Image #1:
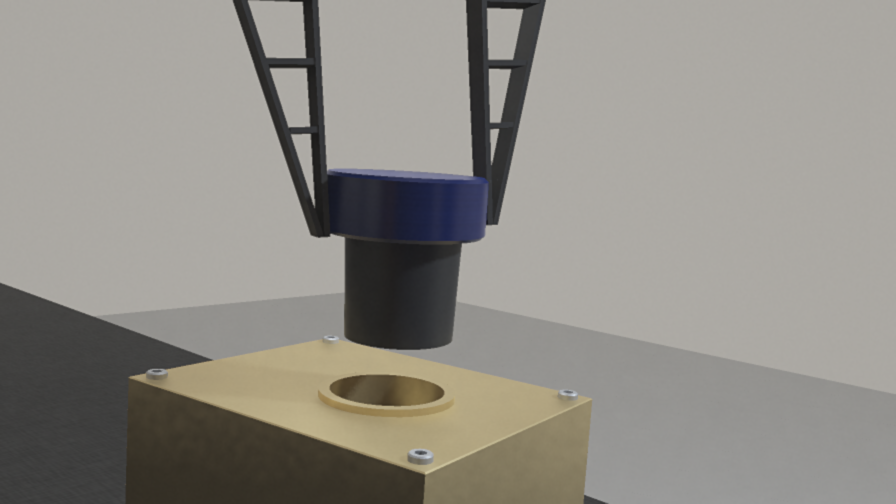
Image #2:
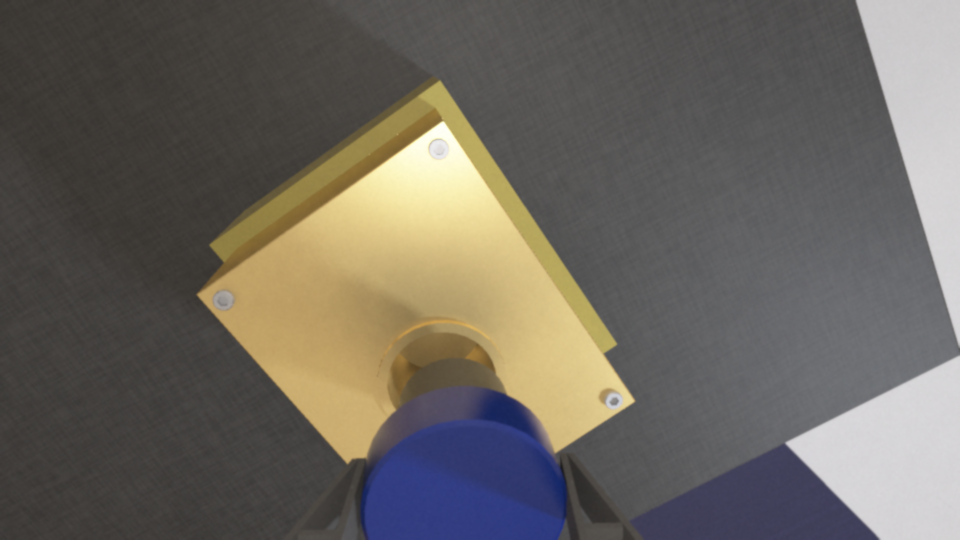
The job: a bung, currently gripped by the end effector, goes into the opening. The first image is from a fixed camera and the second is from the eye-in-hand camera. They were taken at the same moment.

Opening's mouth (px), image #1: (387, 389)
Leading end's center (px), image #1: (398, 336)
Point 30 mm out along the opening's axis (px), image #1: (393, 285)
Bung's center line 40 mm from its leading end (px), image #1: (406, 195)
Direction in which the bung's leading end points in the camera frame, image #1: [-0.06, 0.99, 0.13]
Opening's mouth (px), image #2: (442, 383)
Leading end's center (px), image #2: (453, 407)
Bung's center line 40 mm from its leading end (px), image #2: (463, 496)
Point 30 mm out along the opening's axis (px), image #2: (448, 434)
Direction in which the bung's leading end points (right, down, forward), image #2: [-0.09, -0.31, 0.95]
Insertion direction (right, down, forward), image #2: [-0.11, -0.29, 0.95]
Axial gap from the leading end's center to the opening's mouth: 15 mm
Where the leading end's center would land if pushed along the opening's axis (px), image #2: (450, 383)
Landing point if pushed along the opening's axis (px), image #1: (395, 389)

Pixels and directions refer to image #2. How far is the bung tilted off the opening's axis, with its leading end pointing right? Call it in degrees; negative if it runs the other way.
1

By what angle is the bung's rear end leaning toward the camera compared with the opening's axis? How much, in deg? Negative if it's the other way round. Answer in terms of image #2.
-1

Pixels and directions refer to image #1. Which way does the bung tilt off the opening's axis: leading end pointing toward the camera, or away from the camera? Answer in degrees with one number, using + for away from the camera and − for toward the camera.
1

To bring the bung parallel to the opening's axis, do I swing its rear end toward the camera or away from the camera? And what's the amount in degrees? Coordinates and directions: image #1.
Away, 1 degree

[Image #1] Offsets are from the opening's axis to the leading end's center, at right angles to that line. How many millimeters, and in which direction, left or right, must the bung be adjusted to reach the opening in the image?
2 mm, left

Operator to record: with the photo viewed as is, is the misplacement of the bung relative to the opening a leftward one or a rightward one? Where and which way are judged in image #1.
Rightward
